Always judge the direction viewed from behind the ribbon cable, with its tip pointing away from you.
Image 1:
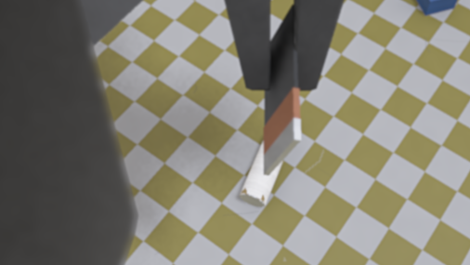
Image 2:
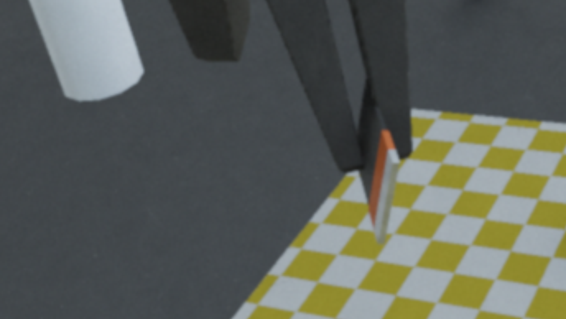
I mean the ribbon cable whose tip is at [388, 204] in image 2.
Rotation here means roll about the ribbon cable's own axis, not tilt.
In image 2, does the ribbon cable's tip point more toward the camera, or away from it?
Toward

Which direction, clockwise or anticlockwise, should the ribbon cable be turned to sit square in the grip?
Clockwise

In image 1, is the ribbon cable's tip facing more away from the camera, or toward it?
Toward
